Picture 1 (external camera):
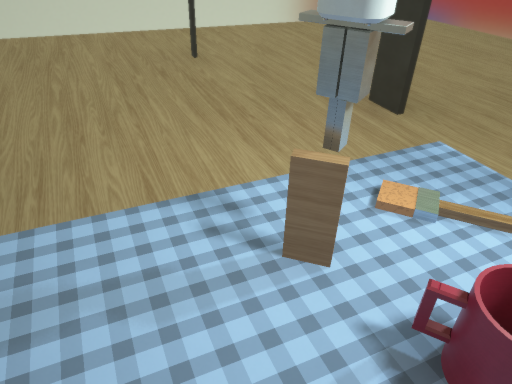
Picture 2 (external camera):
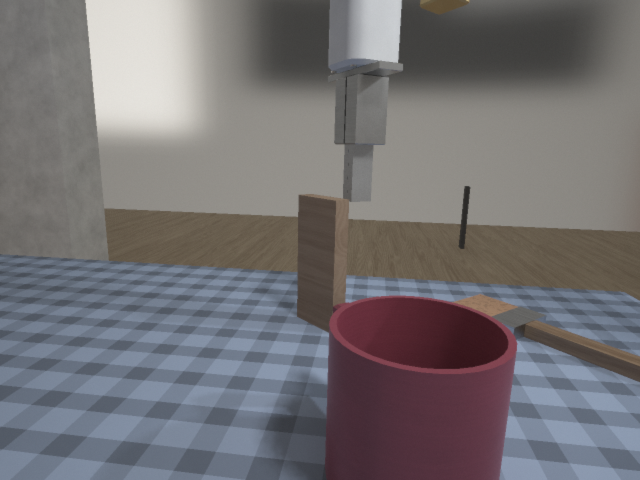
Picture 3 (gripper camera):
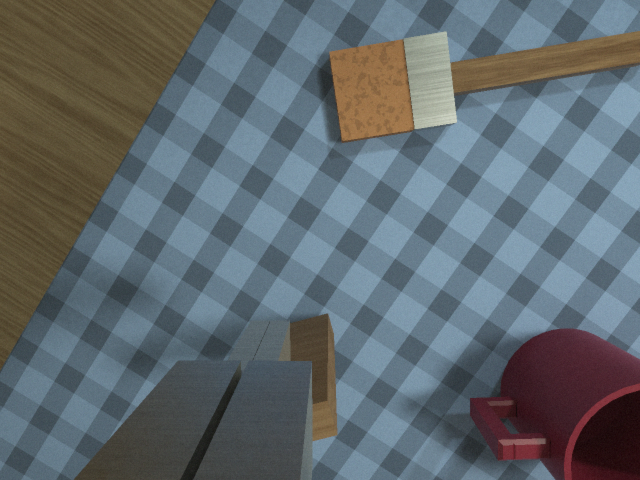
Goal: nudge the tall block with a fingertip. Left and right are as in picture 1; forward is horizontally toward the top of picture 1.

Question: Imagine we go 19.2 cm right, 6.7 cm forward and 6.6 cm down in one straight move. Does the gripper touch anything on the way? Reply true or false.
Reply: false
